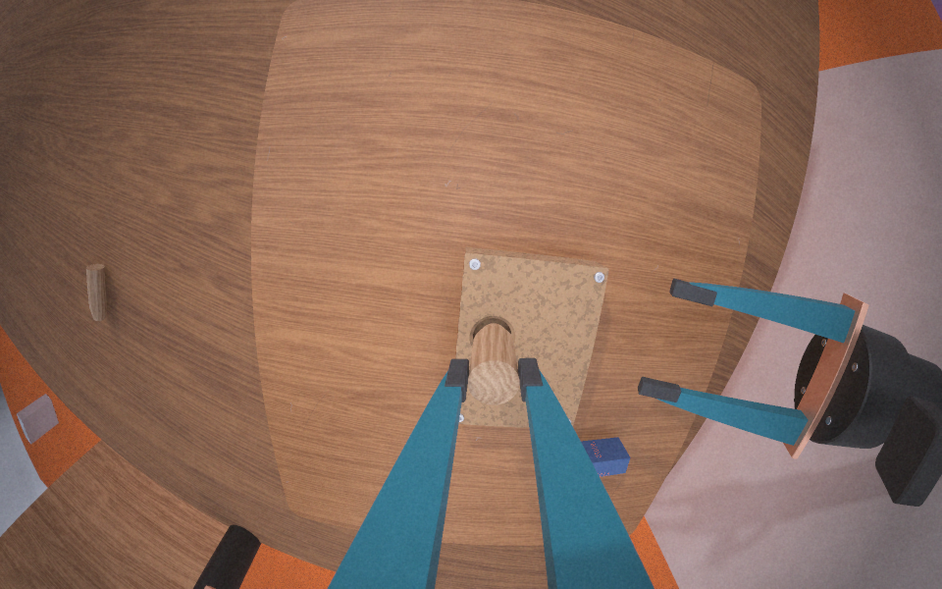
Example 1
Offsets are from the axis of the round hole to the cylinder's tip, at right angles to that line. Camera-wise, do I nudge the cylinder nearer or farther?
farther
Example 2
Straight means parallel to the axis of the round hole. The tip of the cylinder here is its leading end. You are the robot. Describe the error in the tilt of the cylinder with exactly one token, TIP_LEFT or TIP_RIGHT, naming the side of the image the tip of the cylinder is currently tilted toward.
TIP_RIGHT
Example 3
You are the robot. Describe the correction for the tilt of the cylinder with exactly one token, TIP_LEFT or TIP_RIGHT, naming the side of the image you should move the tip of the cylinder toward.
TIP_LEFT
